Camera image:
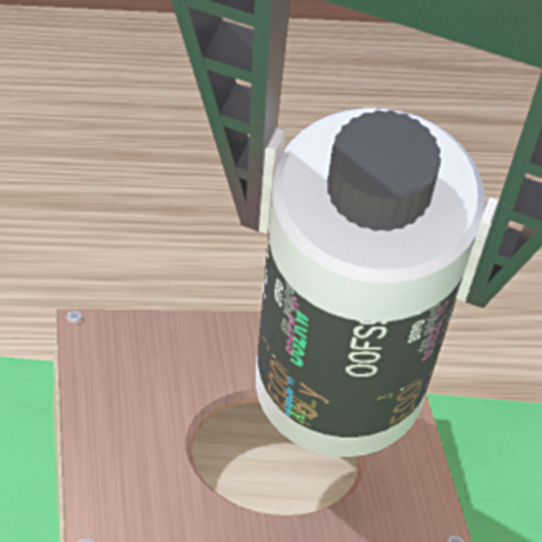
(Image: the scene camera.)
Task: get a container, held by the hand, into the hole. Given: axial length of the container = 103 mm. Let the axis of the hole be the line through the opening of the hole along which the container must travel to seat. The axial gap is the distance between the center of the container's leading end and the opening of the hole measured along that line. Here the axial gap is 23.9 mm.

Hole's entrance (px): [276, 449]
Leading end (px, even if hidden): [339, 383]
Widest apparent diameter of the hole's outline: 168 px
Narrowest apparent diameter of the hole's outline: 115 px
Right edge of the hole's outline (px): [358, 465]
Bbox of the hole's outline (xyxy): [192, 393, 359, 510]
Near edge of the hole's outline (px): [263, 508]
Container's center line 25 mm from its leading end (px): [349, 338]
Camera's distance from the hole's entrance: 41.1 cm
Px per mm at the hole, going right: 3.4
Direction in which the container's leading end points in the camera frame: [-0.02, 0.43, 0.90]
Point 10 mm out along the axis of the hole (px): [280, 424]
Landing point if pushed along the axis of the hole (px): [326, 444]
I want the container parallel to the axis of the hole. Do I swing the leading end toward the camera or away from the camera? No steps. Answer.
Toward
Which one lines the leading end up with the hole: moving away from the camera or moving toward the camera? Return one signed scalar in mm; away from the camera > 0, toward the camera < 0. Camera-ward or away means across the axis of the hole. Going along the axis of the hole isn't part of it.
-6
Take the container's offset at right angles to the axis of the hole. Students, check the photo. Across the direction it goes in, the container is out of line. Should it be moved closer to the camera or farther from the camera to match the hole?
Closer
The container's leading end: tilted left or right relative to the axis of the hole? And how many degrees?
1 deg right
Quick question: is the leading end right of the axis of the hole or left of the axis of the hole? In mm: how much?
14 mm right
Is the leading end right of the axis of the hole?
Yes
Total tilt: 21 deg
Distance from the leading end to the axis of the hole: 15 mm
